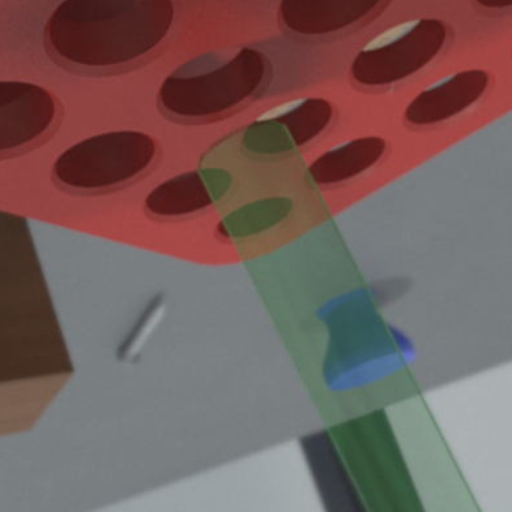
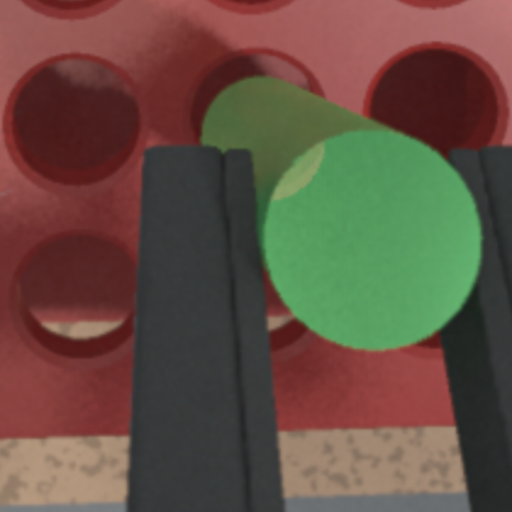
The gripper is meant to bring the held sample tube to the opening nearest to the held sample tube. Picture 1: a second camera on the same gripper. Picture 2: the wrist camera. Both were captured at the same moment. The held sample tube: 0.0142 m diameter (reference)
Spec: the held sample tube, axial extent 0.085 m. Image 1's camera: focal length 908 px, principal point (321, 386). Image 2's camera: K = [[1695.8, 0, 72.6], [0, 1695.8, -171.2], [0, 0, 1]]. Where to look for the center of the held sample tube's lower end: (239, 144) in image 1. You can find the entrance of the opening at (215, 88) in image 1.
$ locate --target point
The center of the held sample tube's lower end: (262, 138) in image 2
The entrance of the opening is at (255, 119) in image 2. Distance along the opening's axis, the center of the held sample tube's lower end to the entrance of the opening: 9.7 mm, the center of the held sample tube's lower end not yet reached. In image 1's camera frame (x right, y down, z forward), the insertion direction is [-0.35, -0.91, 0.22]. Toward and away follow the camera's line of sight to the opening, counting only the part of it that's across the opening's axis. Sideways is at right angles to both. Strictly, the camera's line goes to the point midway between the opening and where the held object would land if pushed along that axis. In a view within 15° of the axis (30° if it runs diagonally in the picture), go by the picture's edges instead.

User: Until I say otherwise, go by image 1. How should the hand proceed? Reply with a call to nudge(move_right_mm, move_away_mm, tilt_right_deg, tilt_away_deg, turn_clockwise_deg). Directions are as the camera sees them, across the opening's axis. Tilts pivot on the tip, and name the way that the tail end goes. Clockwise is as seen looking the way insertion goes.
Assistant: nudge(-0.4, -0.2, -6, -9, 0)
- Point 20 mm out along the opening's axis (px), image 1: (260, 206)
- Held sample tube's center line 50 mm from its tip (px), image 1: (396, 456)
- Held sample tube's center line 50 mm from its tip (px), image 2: (311, 183)
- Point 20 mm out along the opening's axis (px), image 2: (275, 166)
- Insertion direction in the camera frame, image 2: [0.00, -0.08, 1.00]
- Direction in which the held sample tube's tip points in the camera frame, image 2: [0.03, 0.10, 0.99]
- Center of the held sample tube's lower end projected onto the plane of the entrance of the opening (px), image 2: (253, 116)
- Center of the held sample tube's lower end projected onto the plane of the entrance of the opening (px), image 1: (218, 88)
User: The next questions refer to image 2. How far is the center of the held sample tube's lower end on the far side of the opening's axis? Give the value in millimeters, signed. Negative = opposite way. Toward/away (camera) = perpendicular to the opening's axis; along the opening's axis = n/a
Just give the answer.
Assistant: -0.4
